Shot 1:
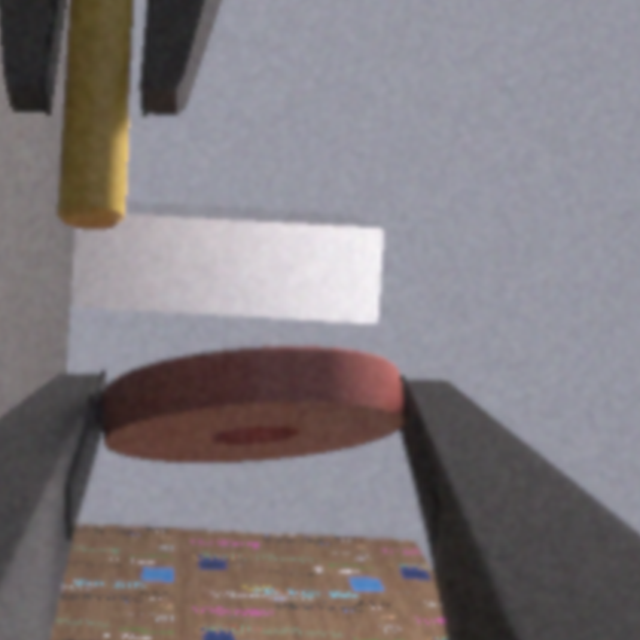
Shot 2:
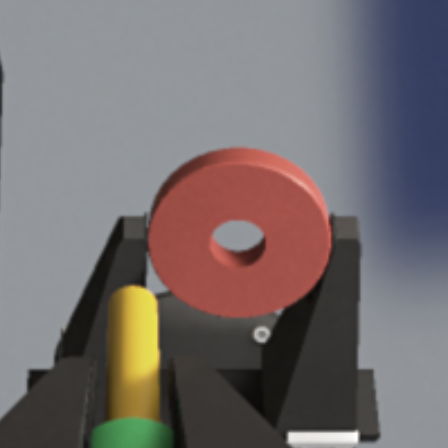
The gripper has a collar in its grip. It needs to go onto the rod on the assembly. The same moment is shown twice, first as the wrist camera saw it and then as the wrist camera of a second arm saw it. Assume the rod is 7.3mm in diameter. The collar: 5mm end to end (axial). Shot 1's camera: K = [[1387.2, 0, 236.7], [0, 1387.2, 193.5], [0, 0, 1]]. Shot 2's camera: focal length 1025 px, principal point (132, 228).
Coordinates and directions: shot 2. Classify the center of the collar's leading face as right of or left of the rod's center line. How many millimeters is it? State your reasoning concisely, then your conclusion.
Leading end at (237, 244), rod at (132, 302)
Gap along the axis ≈ 17.4 mm
Pushed straight on, it lands at (247, 309)
Its miss has a component of 114.5 px right
Scale that way ≈ 6.61 px/mm
Offset = 114.5 / 6.61 = 17.3 mm
Final answer: 17.3 mm right
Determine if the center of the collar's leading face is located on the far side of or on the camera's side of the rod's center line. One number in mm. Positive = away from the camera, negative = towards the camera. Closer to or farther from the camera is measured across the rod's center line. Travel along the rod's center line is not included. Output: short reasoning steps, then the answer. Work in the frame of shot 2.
Shot 2: leading end at (237, 244), rod at (132, 302)
Shot 1: leading end at (250, 383), rod at (90, 222)
Let g be the gap along the axis, d the offset away from shot 2's camera, and s the offset to the right in shot 2
s ≈ 17.3 mm
In shot 2 it looks 9.7 mm out along the axis: 0.61 g - 0.79 d + 0.07 s = 9.7
In shot 1 it looks 15.7 mm out along the axis: 0.96 g - 0.28 d - 0.01 s = 15.7
Solving: g = 17.3 mm, d = 2.6 mm
Final answer: 2.6
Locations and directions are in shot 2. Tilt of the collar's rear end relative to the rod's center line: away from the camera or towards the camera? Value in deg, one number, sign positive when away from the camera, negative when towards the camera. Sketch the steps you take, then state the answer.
Leading end at (237, 244)
10 mm back along its center line: (237, 214)
If it were straight, that would be at (233, 211)
The difference has a component of 2.9 px away from the camera
At about 4.81 px/mm, that's 2.9 / 4.81 = 0.6 mm
Its rear end leans asin(0.6 / 10) = 3° that way, so its leading end points towards the camera
Final answer: 3
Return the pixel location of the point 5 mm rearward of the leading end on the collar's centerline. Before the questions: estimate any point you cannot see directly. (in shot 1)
(254, 432)
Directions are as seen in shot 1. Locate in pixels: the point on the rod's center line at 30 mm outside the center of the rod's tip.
(75, 507)
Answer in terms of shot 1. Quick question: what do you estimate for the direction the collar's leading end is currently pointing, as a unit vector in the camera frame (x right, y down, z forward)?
[-0.07, -0.93, 0.35]
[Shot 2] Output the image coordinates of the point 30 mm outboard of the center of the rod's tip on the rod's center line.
(132, 197)
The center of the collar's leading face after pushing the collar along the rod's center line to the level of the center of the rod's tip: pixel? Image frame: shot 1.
(253, 221)
